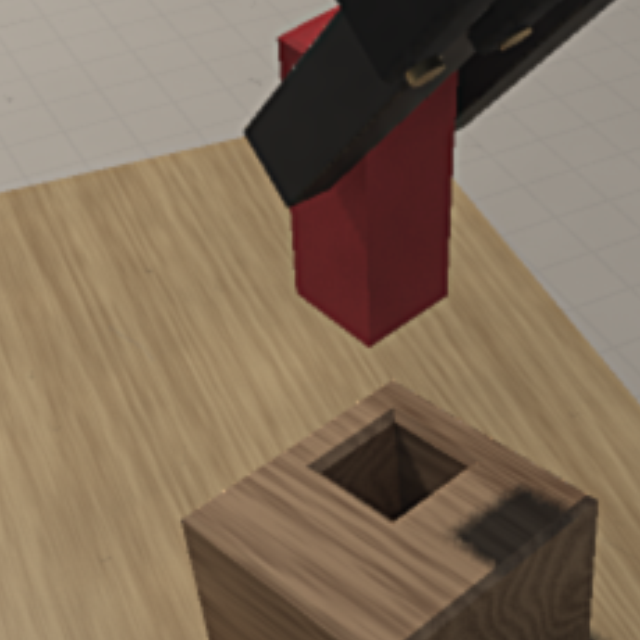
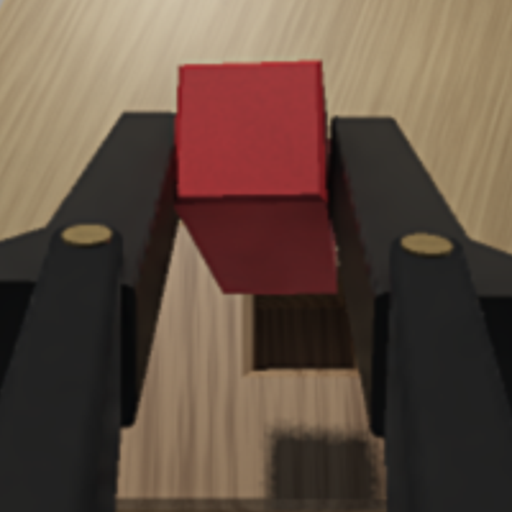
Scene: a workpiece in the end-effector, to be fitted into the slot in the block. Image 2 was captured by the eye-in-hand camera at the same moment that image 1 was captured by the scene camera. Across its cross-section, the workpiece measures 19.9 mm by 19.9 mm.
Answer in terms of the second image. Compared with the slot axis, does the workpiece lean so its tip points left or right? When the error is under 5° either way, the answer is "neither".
neither

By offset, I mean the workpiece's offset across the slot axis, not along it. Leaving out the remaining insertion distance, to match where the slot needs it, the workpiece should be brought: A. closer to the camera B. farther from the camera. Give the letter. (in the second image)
B

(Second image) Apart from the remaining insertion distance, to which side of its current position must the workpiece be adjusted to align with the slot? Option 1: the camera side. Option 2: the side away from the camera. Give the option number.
2

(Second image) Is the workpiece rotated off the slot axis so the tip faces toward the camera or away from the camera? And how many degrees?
8° away

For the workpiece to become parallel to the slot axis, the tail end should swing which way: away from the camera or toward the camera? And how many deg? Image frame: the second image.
8° away

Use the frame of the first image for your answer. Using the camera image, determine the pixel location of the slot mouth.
(393, 463)

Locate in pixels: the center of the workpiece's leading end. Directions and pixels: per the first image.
(371, 298)

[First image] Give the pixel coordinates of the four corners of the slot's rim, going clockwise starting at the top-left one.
(318, 466), (394, 415), (469, 460), (393, 515)

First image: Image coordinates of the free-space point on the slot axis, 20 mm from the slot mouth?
(388, 389)

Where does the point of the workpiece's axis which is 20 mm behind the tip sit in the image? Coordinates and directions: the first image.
(370, 213)

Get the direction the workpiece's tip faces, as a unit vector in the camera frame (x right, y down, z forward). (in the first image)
[0.00, 0.62, 0.78]

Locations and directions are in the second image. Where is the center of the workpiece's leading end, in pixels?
(279, 238)

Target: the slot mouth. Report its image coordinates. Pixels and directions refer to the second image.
(304, 314)

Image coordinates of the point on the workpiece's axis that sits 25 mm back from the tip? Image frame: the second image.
(267, 196)

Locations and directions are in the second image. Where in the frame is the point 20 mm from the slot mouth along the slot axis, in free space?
(303, 279)

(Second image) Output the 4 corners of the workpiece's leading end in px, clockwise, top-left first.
(229, 189), (329, 188), (332, 289), (228, 290)

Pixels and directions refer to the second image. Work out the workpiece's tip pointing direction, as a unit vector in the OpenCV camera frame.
[0.14, 0.46, 0.87]

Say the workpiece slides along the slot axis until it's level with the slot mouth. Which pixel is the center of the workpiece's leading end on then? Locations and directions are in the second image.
(284, 324)

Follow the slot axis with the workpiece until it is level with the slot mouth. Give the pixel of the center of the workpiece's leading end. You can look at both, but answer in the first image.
(386, 477)

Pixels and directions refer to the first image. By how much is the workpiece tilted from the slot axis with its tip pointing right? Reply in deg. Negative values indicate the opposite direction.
-3

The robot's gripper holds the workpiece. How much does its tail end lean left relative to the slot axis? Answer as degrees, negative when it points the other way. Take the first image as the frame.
-3
